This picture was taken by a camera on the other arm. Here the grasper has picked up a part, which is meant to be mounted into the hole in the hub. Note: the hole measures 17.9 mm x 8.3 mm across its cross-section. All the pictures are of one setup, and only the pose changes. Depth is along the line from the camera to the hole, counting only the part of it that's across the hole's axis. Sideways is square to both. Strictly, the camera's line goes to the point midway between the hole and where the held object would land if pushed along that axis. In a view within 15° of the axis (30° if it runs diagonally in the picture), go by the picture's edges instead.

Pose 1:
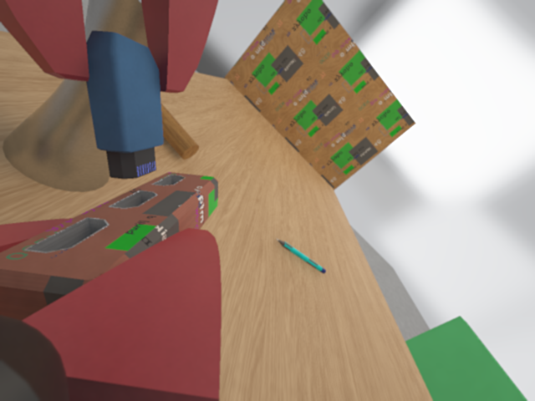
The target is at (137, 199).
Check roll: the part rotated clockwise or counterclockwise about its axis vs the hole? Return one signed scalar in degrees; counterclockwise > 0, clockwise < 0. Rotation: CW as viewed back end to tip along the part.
-1

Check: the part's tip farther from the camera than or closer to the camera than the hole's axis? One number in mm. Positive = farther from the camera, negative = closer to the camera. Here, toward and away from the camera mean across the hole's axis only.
+1.5

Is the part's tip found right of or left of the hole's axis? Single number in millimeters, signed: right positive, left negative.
+0.9
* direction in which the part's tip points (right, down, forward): [-0.09, 0.93, 0.35]

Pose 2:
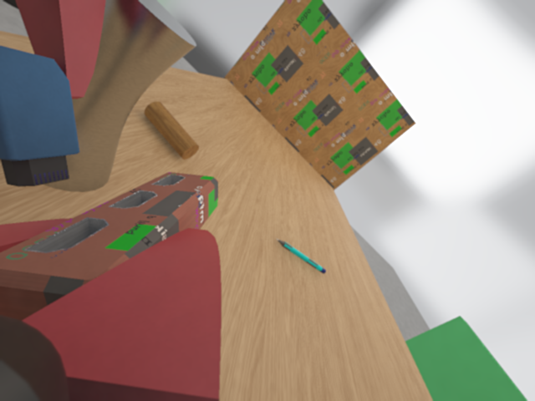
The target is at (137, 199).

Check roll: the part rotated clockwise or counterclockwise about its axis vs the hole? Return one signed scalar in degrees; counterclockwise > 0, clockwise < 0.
-7

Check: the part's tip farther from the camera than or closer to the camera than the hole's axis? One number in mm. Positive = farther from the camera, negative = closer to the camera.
+21.4

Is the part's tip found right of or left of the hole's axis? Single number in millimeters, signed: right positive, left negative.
-26.5
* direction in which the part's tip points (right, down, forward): [-0.10, 0.94, 0.31]

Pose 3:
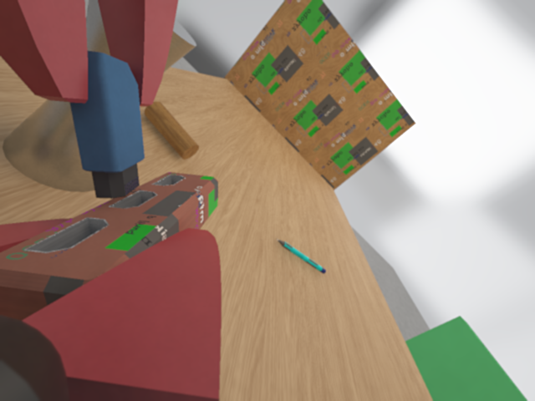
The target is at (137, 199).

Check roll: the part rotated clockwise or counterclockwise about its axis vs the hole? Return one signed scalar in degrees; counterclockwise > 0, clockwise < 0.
+11

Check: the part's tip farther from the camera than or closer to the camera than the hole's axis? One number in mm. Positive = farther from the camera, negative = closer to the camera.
-0.1

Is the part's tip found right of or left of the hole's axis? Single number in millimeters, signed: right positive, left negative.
-4.6
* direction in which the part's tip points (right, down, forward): [-0.09, 0.93, 0.35]

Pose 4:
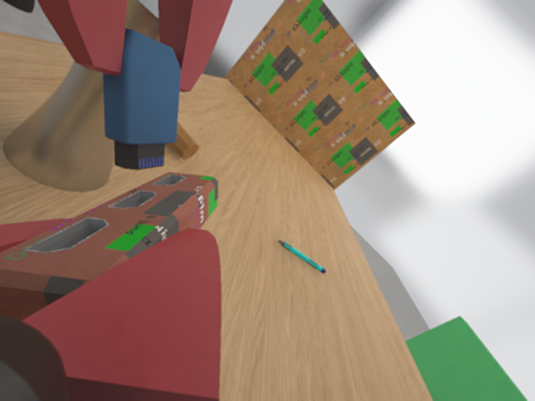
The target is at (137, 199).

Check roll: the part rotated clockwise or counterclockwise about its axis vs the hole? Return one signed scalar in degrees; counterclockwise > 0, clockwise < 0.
-17

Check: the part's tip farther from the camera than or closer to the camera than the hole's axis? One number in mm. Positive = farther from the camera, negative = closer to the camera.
+4.4

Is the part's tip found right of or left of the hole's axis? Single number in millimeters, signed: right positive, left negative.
+3.3
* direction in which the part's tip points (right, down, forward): [-0.20, 0.92, 0.33]

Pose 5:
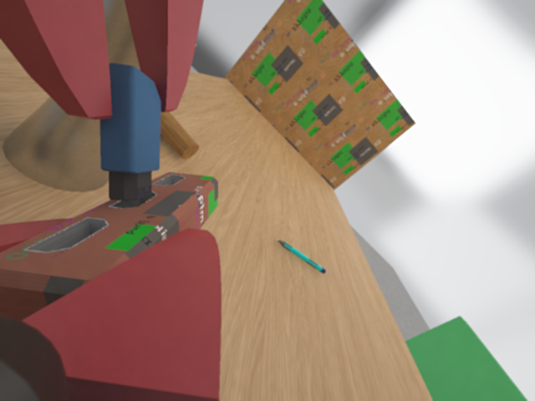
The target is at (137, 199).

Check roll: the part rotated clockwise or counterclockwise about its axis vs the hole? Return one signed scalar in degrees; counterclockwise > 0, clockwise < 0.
+9

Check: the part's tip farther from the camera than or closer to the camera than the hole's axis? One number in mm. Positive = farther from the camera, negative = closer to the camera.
-1.4

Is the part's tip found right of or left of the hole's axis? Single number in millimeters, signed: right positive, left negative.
-1.0
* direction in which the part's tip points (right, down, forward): [-0.10, 0.98, 0.17]

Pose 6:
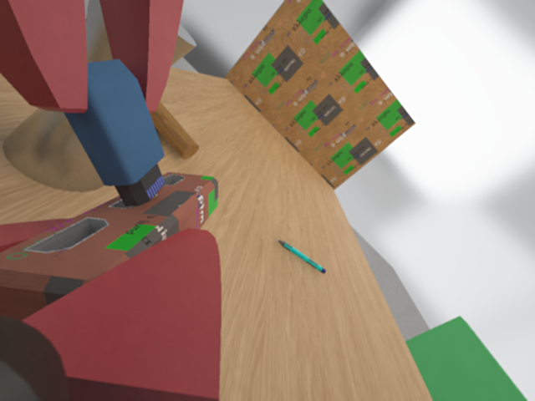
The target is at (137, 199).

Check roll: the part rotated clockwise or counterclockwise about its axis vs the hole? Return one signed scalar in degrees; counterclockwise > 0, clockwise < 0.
0

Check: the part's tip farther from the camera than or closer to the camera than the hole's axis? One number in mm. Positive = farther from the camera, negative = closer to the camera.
-2.4

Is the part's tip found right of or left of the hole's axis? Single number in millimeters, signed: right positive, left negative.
+3.9
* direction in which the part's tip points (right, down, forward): [0.10, 0.83, 0.56]

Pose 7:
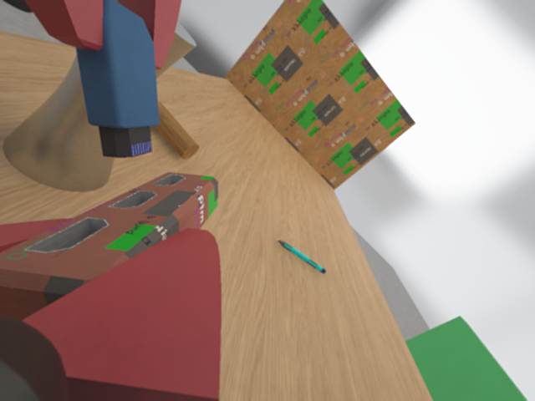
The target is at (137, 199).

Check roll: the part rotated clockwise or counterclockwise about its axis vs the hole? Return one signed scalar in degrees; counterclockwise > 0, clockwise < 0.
0

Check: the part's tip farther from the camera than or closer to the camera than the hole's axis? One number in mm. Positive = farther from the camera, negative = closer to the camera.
0.0

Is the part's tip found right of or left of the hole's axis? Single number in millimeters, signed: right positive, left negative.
0.0
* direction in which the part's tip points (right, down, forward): [-0.09, 0.93, 0.35]

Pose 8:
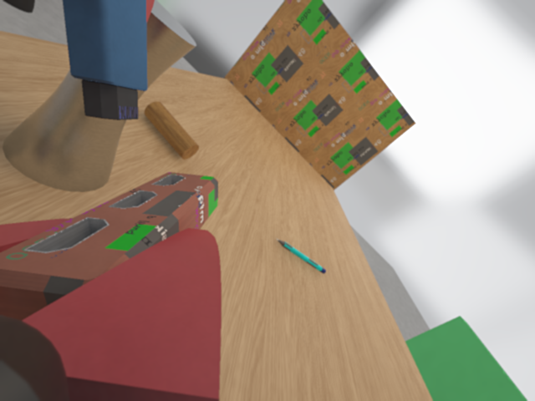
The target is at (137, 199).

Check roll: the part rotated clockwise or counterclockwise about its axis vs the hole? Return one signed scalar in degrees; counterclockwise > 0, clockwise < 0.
+6

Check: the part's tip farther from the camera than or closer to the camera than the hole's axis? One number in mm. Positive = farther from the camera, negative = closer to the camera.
-1.8

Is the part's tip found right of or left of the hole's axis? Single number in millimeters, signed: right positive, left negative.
-3.2
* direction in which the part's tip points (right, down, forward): [-0.15, 0.93, 0.33]
